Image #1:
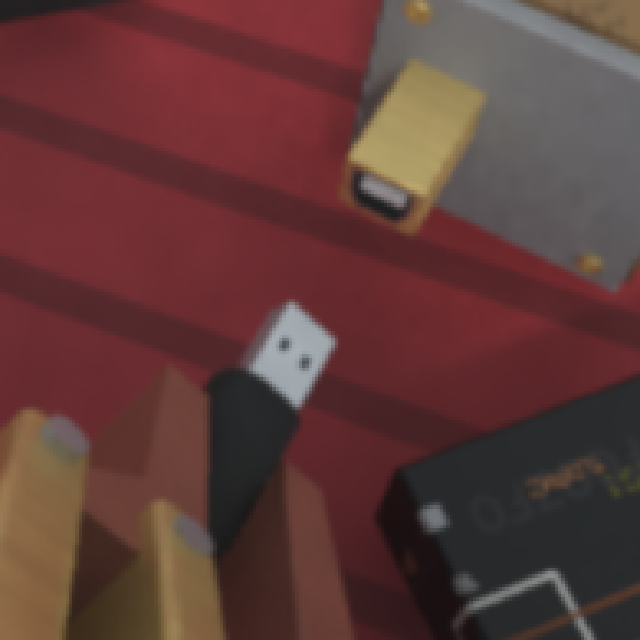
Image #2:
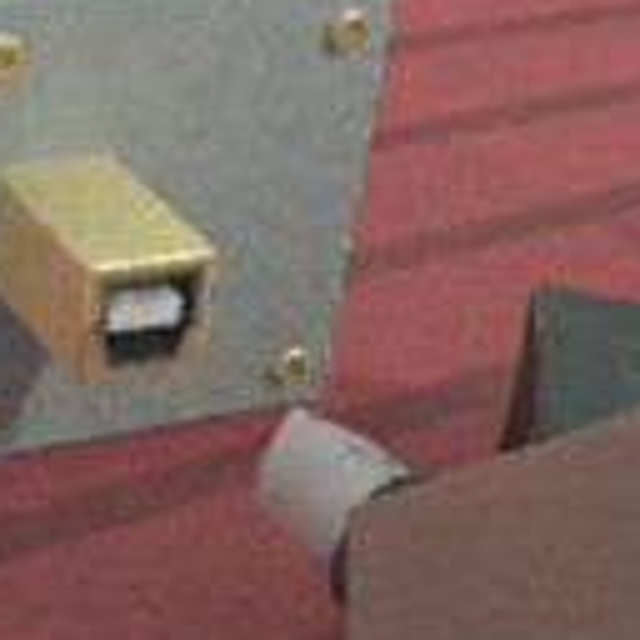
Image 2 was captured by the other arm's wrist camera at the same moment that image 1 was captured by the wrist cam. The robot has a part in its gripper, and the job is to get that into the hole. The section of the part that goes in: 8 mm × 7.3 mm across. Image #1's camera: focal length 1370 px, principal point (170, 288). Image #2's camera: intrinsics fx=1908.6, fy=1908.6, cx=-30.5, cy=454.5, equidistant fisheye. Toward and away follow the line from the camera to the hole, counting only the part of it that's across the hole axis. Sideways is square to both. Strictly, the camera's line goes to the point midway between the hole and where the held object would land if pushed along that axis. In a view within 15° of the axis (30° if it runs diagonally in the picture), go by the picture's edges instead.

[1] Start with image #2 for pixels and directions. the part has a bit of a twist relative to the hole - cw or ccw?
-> cw
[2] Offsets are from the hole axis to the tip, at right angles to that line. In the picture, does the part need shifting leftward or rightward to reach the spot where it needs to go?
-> It needs shifting leftward.
